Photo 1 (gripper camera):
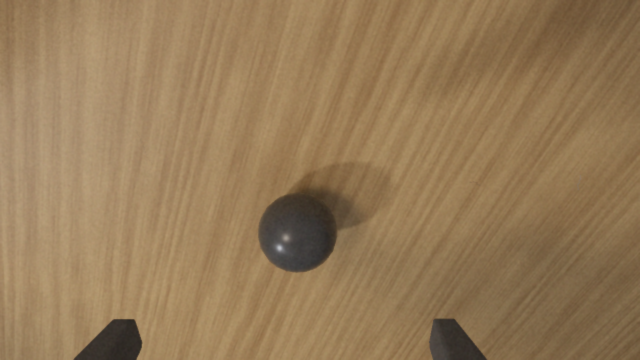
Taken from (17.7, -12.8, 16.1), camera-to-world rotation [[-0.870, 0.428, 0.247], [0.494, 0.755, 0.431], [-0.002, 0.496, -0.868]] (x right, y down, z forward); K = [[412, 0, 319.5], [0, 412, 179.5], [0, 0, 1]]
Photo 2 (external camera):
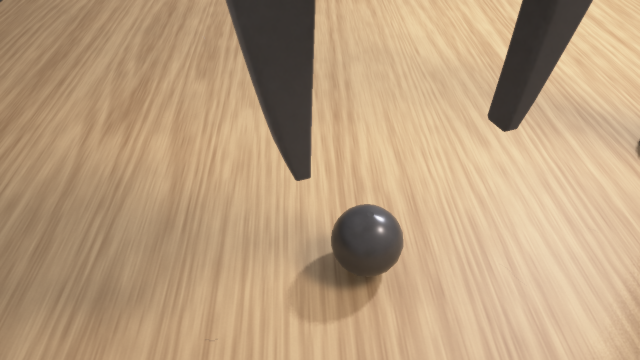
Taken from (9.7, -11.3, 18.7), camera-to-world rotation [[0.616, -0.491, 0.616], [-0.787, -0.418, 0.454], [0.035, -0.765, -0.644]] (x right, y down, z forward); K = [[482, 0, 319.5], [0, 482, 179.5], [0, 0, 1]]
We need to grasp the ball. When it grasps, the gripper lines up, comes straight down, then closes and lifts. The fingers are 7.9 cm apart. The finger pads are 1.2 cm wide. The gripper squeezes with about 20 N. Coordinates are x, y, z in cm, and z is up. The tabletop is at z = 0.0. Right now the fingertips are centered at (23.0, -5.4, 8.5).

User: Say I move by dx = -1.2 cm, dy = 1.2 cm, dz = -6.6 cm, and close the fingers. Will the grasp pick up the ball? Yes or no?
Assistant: No
